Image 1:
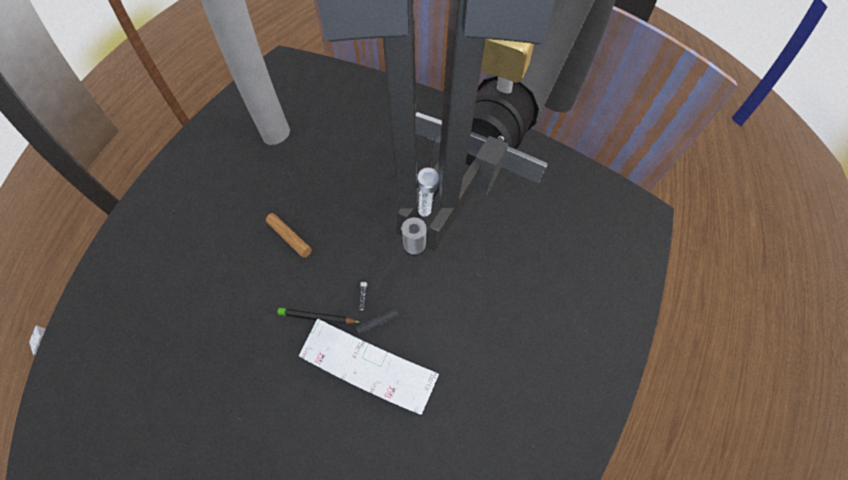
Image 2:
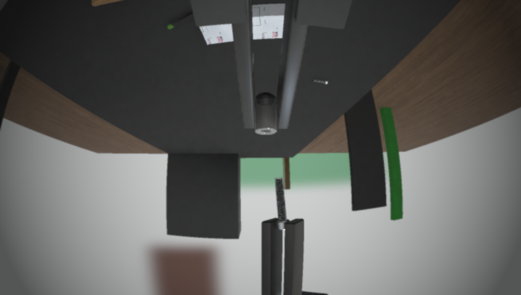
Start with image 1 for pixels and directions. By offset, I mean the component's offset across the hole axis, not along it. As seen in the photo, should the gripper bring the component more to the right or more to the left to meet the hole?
It should bring it more to the left.
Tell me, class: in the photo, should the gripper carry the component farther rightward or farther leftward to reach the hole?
It should carry it farther leftward.
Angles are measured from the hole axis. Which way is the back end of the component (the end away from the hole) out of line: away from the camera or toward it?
Toward it
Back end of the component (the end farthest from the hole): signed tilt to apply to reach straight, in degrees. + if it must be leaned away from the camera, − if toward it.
7.9°
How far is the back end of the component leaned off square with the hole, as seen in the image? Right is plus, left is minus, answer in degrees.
2.0°
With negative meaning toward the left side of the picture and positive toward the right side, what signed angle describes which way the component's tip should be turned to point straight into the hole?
+2.0°
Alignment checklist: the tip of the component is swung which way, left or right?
left
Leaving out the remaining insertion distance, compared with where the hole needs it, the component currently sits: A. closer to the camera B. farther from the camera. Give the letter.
A
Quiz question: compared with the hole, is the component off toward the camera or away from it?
Toward it
